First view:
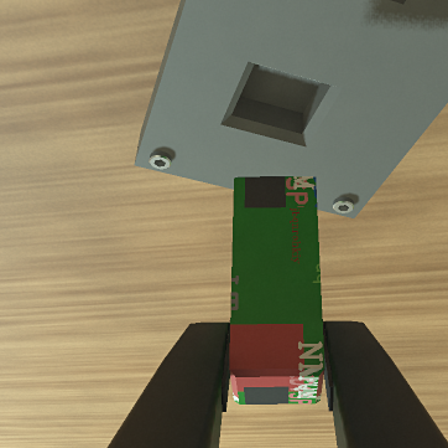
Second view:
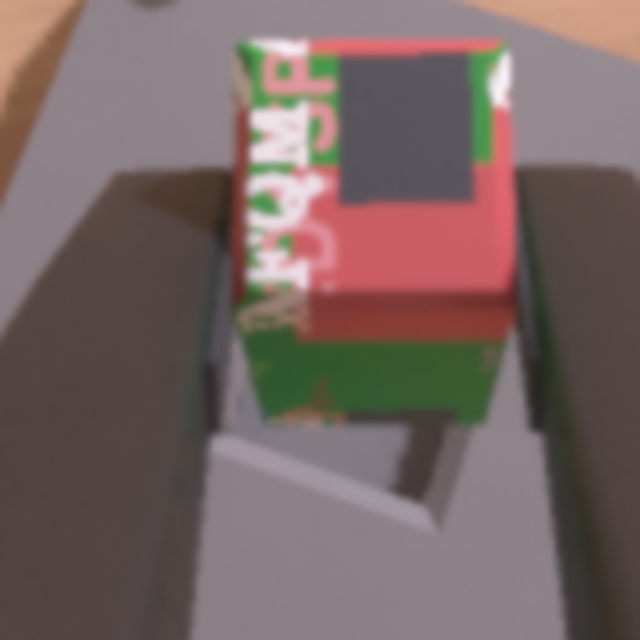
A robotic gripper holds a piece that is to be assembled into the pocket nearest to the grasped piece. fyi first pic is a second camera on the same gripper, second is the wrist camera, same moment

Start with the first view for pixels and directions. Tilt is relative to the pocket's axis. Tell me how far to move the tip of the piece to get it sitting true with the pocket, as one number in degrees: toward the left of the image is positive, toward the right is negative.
-3°
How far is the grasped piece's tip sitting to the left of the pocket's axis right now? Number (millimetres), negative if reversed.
-0.2
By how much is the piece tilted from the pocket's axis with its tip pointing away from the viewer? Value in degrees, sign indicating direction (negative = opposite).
-1
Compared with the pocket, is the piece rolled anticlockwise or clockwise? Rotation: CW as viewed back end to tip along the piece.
Anticlockwise
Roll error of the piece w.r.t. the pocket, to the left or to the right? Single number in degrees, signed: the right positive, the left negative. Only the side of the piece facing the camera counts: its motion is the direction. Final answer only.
-20
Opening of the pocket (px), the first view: (279, 107)
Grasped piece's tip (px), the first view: (275, 196)
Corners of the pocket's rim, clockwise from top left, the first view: (254, 70), (331, 91), (301, 140), (230, 121)
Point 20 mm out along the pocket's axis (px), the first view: (275, 181)
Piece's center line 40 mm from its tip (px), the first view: (277, 390)
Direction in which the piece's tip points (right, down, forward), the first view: [0.00, -0.85, 0.53]
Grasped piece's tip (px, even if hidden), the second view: (373, 318)
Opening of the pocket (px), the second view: (359, 366)
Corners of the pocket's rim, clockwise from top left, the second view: (296, 235), (490, 304), (425, 504), (225, 431)
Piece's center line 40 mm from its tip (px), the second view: (372, 168)
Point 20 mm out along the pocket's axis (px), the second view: (373, 322)
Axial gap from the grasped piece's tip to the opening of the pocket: 24.1 mm
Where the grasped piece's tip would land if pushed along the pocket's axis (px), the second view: (357, 372)
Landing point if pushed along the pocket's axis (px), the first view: (280, 105)
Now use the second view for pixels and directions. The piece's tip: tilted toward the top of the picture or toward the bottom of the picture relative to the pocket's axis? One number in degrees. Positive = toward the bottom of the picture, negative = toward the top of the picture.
1
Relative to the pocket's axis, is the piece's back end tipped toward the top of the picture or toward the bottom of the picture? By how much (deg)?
Up, 1°
